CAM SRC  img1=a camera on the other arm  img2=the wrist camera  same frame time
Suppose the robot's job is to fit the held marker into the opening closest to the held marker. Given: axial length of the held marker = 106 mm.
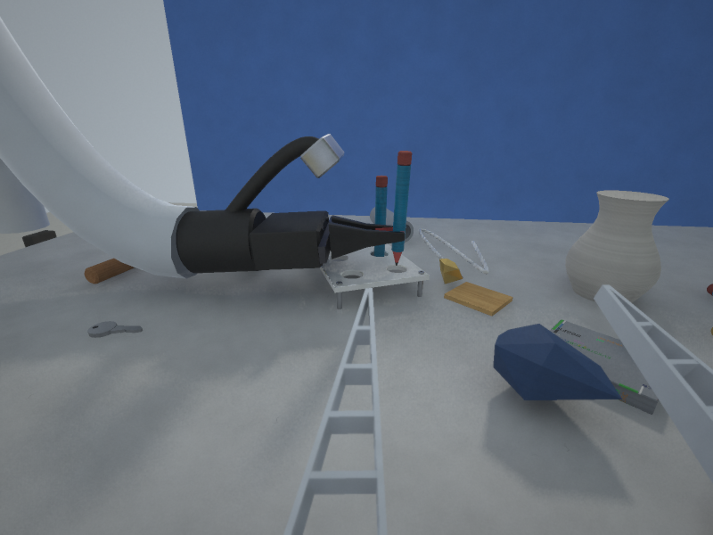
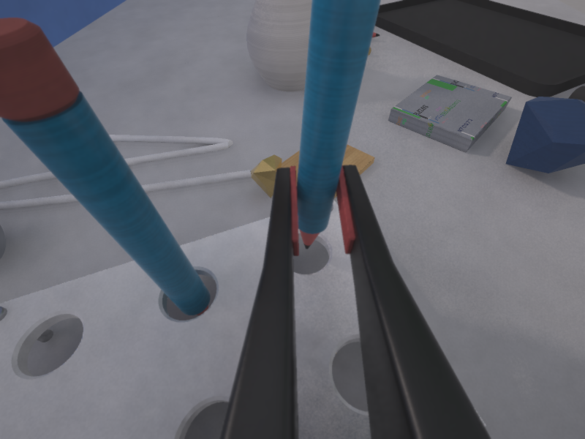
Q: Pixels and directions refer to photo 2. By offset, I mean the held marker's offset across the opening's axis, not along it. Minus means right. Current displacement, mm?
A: -0.7 mm

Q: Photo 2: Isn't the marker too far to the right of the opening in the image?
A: Yes

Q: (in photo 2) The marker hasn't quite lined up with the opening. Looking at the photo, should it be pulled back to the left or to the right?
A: It should be pulled back to the left.

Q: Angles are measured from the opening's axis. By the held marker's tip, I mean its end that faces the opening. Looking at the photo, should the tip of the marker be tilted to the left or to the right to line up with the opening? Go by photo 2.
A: To the right.

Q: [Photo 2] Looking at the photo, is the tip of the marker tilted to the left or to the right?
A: To the left.
